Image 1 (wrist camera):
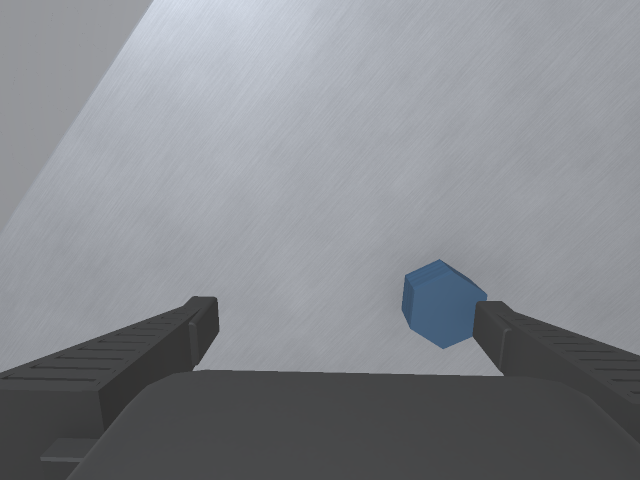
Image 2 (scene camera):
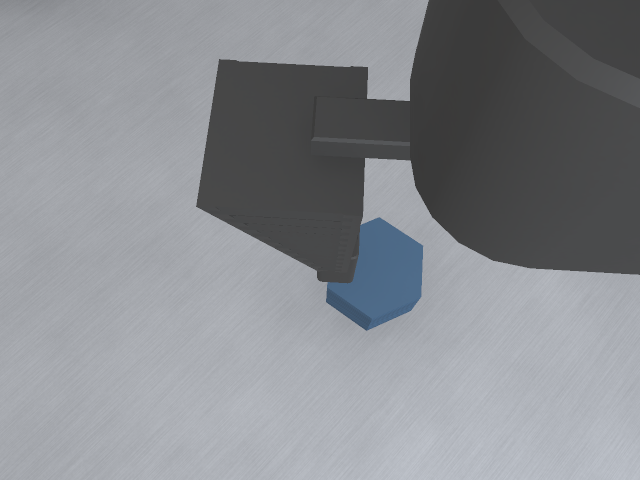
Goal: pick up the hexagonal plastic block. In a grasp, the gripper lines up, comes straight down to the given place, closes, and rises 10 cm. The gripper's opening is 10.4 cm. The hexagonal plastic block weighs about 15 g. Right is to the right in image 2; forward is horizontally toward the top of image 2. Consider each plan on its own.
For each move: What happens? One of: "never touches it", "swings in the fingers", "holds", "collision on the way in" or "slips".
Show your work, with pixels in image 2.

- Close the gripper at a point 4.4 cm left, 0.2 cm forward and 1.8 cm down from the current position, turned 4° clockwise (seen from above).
Open fingertips: (225, 259) and (523, 295)
Their height above the table: 1.0 cm
Way in: clear.
The fingers overlap it by 1.0 cm from their tips.
Width at the pads: 3.0 cm
Once gripped, the pads press on it head-on.
Weight: about 15 g
Center of mass: (372, 275), 0.1 cm horizontally from the middle of where it's gripped
The pads can hold that.
Answer: holds

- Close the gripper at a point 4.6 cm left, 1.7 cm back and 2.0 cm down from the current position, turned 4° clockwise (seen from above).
Open fingertips: (215, 315) and (522, 353)
Their height above the table: 0.8 cm
Way in: clear.
The fingers overlap it by 1.2 cm from their tips.
They meet a corner or a slope.
That's too steep for friction to hold.
Answer: slips

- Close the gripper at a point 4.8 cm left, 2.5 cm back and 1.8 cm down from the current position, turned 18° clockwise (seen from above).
Open fingertips: (219, 301) and (517, 418)
Their height above the table: 1.0 cm
Way in: clear.
Between the pads: nothing. They close 0.4 cm to the side of it.
Answer: never touches it

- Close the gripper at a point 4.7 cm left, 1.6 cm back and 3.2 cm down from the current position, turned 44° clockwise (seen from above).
Open fingertips: (267, 237) and (471, 452)
Their height above the table: -0.4 cm
Way in: a finger hits the table at (234, 228).
Answer: collision on the way in
